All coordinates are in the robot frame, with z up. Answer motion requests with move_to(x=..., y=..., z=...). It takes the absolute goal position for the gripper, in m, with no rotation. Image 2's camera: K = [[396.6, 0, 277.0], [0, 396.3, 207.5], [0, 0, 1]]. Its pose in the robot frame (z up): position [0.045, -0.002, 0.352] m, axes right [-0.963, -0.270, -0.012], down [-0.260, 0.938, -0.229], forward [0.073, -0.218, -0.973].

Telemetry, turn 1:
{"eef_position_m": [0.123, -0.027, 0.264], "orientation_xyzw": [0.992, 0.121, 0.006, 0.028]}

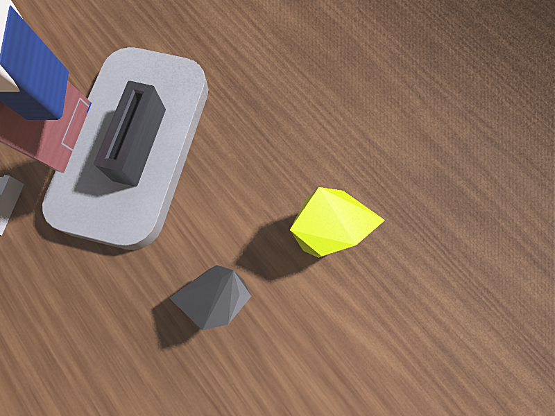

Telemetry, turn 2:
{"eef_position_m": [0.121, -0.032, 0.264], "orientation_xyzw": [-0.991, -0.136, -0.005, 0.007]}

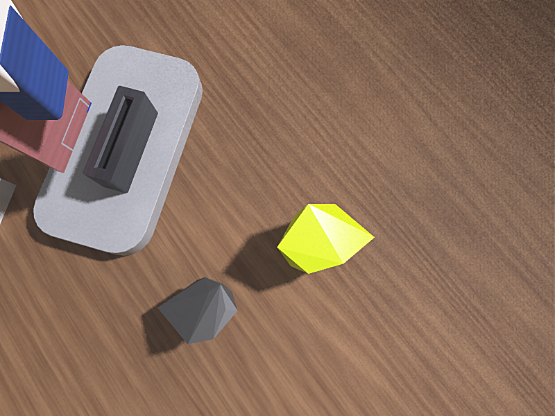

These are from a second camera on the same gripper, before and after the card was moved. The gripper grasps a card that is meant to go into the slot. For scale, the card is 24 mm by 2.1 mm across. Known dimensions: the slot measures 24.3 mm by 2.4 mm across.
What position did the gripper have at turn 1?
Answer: [0.123, -0.027, 0.264]
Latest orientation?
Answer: [-0.991, -0.136, -0.005, 0.007]
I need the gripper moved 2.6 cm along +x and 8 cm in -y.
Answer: move_to(x=0.147, y=-0.112, z=0.264)
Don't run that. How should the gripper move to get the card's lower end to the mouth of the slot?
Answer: move_to(x=0.110, y=-0.037, z=0.263)
